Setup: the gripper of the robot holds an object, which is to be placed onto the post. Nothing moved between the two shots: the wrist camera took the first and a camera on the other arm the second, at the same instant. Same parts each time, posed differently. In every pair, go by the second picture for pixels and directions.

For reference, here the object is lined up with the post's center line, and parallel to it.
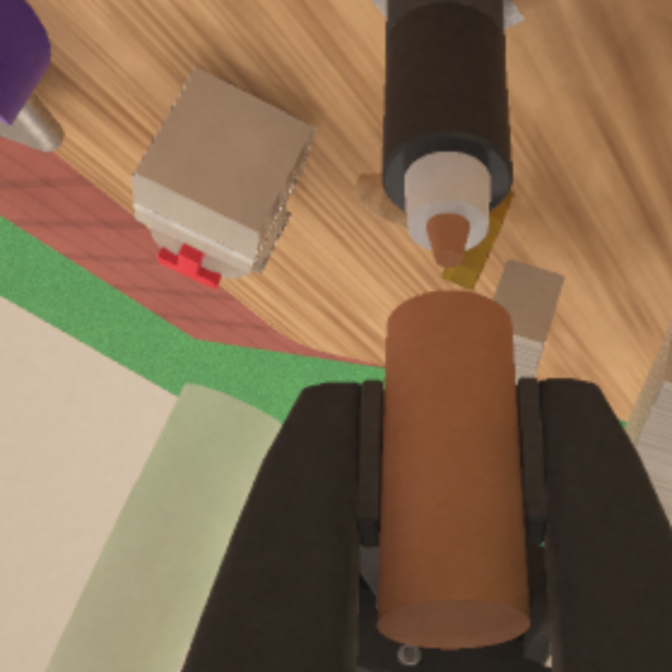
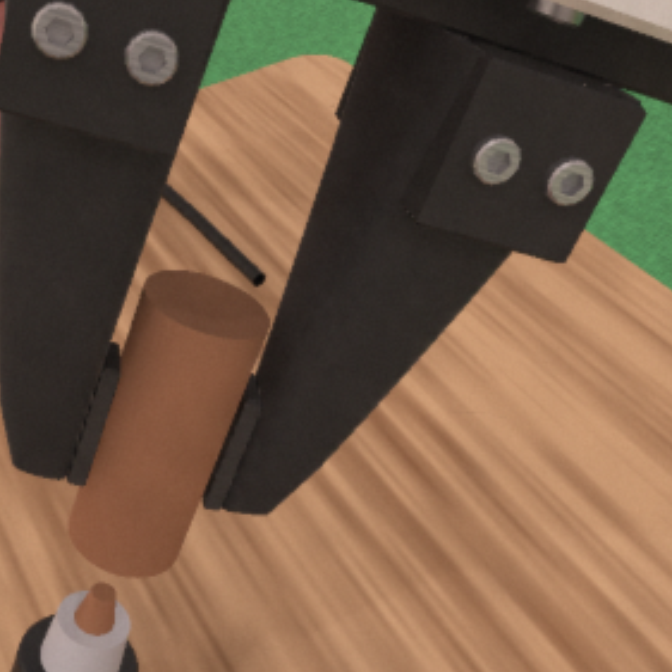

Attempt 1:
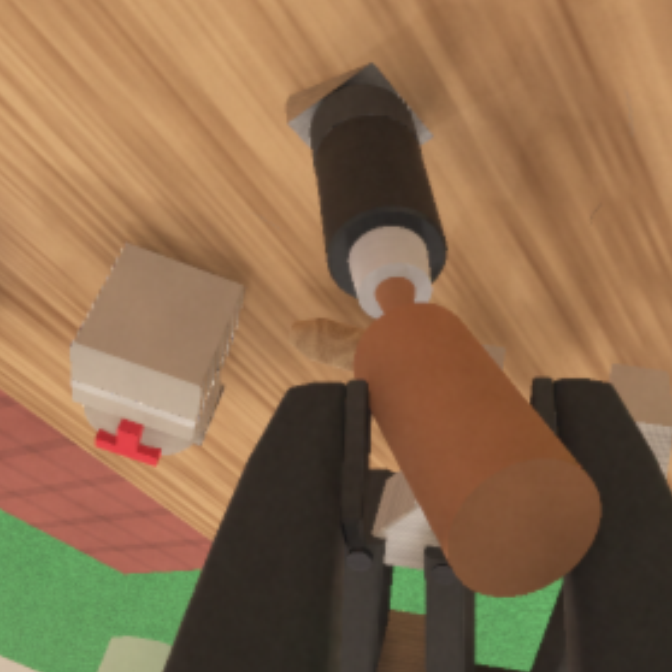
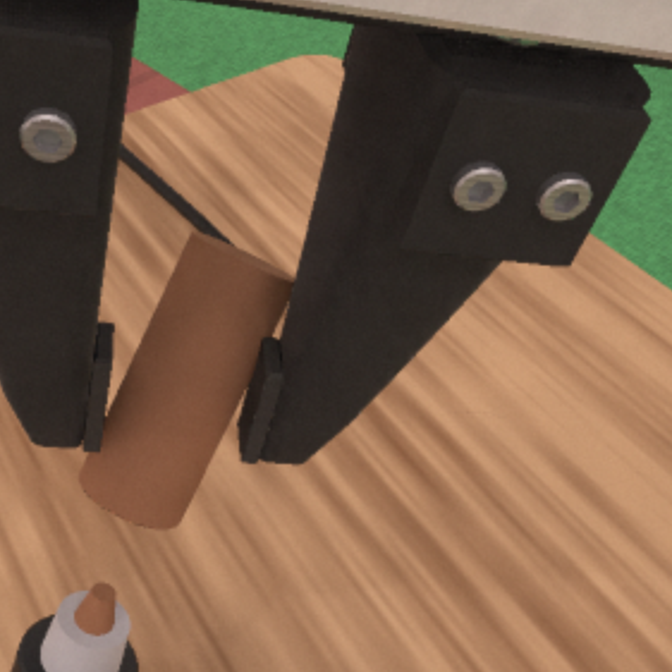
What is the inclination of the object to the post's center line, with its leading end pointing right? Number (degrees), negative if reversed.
-5.7

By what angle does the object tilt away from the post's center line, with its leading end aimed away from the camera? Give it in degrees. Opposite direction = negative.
-16.7

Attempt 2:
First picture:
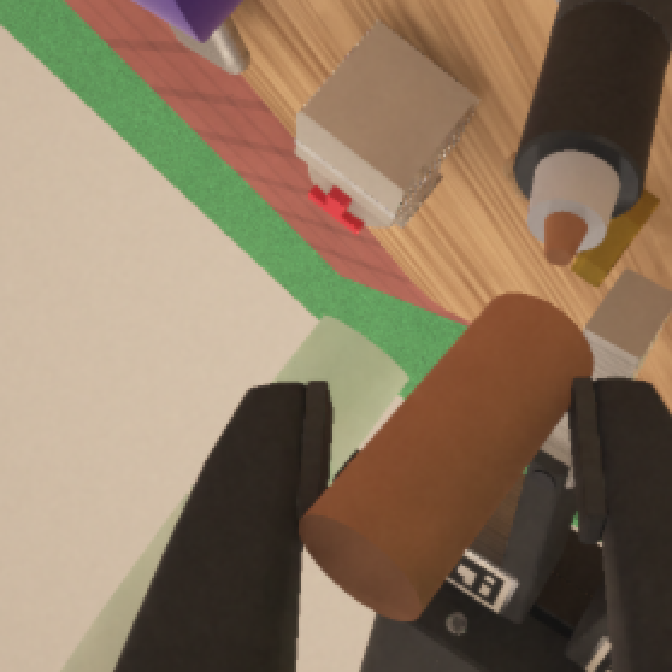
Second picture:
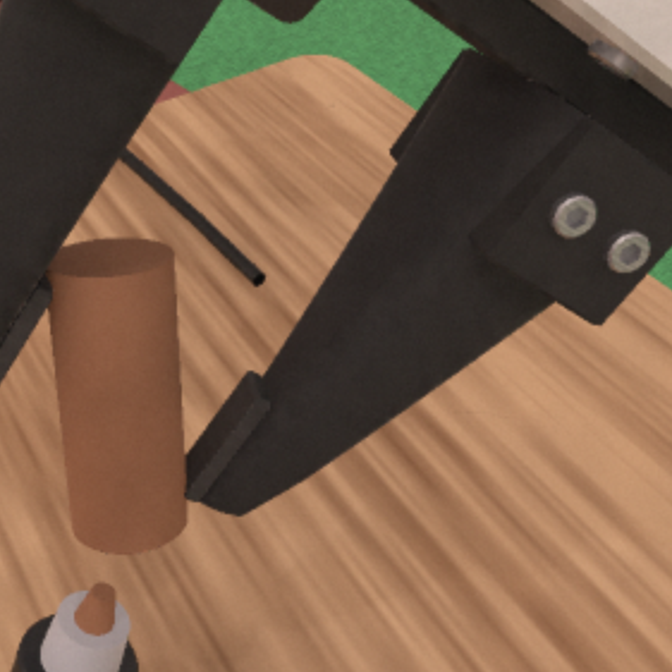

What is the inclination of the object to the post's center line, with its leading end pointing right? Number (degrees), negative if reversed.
20.6

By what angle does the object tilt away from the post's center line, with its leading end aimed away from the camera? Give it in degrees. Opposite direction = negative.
-3.3

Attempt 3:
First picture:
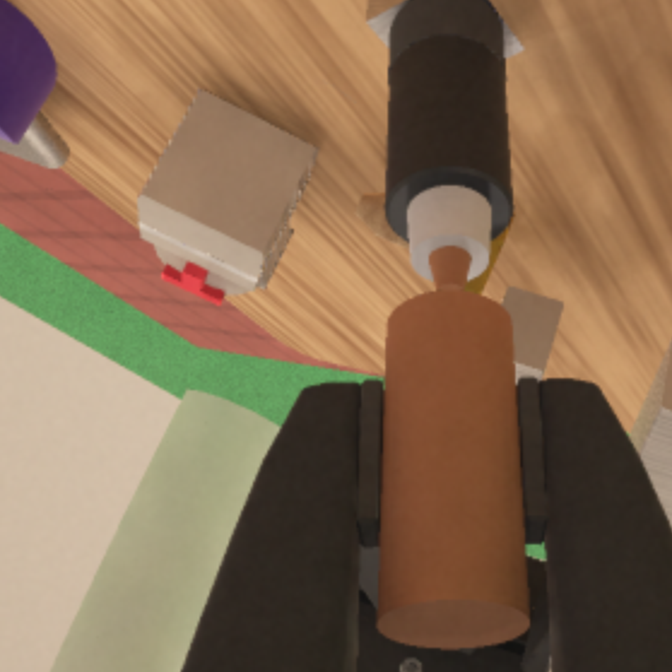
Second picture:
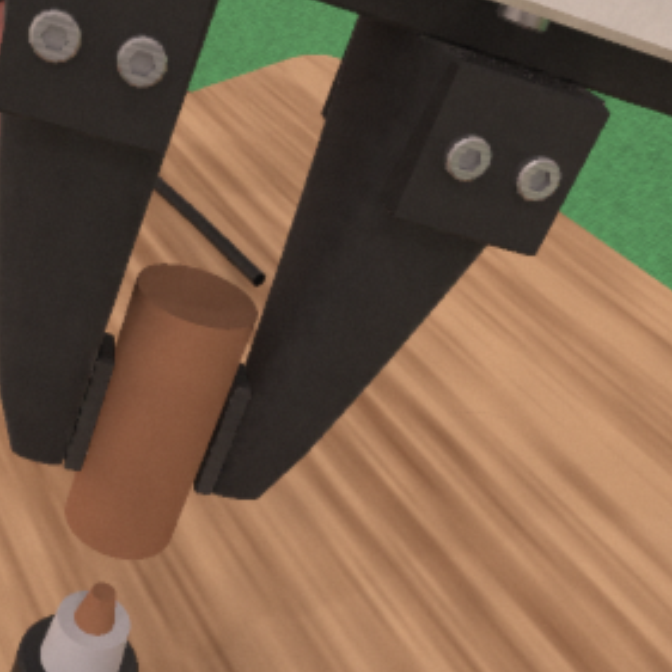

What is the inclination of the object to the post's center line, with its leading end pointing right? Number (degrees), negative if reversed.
0.0

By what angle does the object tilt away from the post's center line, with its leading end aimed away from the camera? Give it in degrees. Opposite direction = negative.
0.0
